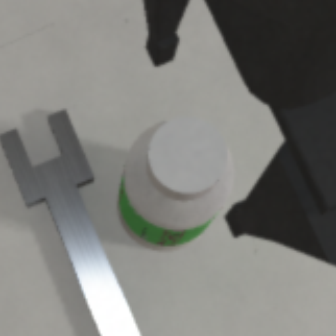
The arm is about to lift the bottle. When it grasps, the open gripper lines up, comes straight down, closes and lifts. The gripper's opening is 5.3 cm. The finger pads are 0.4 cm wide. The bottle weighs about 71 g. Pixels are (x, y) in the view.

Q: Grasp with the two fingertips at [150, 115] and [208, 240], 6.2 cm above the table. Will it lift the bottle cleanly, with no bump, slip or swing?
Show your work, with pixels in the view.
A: Way in: clear.
The fingers overlap it by 2.4 cm from their tips.
Width at the pads: 3.7 cm
Once gripped, the pads press on it about 30° from head-on.
Weight: about 71 g
Center of mass: [173, 185], 0.2 cm horizontally from the middle of where it's gripped
The pads can hold that.
Answer: Yes.
